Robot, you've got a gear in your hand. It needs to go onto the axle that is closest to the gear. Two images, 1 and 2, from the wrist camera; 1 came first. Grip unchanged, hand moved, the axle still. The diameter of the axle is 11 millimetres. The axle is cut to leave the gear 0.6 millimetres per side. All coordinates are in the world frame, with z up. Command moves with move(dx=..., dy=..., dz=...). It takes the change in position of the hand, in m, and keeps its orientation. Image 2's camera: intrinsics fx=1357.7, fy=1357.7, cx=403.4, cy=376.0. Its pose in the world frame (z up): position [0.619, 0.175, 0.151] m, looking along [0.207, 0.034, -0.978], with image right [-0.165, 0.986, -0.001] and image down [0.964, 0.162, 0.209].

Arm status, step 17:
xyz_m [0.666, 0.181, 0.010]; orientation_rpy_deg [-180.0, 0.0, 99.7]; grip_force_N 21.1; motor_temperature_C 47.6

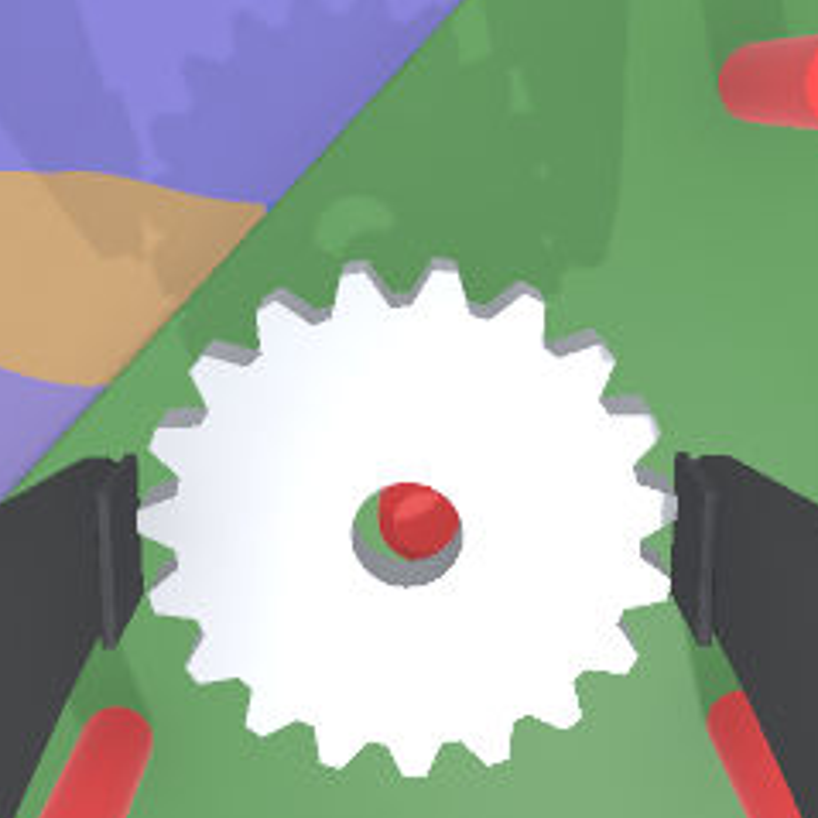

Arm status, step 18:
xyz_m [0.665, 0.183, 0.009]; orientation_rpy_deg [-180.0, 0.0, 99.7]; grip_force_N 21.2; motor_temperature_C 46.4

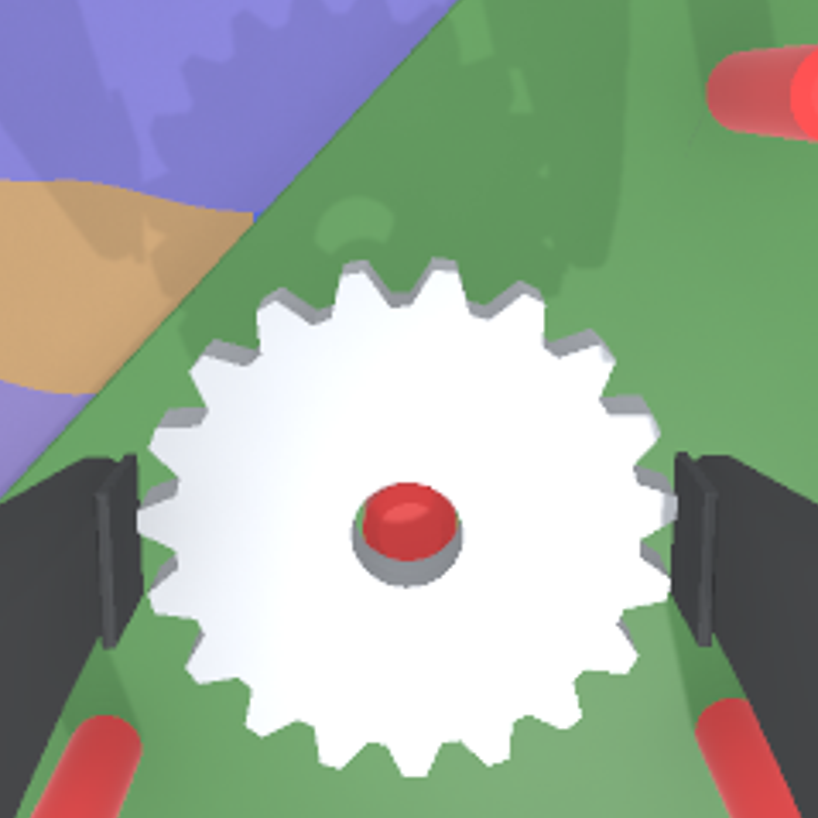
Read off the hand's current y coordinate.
0.183 m
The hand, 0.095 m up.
move(dx=0.000, dy=0.000, dz=0.095)
